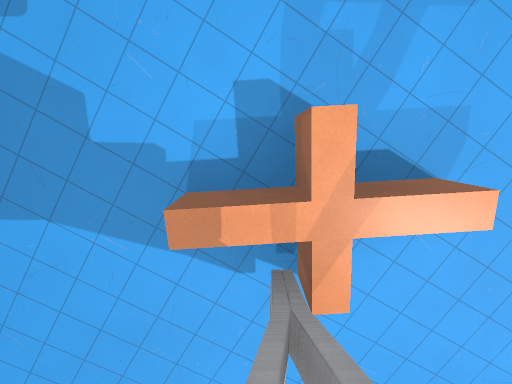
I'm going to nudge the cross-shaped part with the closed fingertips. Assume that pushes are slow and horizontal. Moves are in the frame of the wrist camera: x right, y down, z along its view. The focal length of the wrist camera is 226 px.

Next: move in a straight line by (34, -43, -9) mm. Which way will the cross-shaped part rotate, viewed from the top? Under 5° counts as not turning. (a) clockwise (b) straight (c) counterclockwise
c

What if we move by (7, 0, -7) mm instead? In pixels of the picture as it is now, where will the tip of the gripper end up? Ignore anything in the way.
(298, 294)

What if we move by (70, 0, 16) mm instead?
(406, 275)

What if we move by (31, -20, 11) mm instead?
(338, 240)

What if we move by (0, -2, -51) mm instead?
(303, 370)
